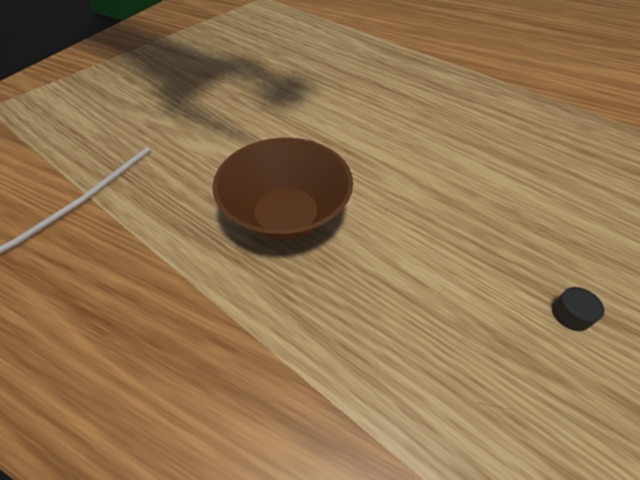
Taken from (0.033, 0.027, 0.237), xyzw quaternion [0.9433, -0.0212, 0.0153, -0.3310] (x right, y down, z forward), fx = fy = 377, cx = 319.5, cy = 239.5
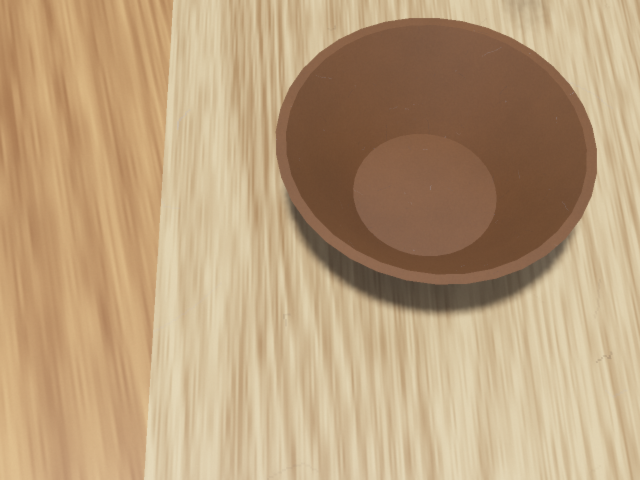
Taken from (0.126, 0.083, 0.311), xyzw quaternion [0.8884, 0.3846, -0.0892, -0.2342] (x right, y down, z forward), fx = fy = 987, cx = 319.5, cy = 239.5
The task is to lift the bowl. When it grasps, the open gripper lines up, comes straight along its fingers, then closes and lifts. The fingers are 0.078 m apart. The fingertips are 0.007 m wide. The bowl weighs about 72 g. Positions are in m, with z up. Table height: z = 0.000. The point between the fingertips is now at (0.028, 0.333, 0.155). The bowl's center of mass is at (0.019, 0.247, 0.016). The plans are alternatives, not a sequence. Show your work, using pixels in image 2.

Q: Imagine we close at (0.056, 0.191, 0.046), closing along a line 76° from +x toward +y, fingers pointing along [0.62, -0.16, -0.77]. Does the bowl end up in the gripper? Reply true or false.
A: Open fingertips: (288, 366) and (511, 250)
Their height above the table: 0.046 m
Way in: clear.
Between the pads: nothing. They close 0.009 m short of it.
Answer: false

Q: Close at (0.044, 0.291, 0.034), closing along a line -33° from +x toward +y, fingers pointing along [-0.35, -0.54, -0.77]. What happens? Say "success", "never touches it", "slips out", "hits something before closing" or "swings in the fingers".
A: Open fingertips: (542, 35) and (612, 216)
Their height above the table: 0.034 m
Way in: clear.
The fingers overlap it by 0.005 m from their tips.
They meet a corner or a slope.
That's too steep for friction to hold.
Answer: slips out
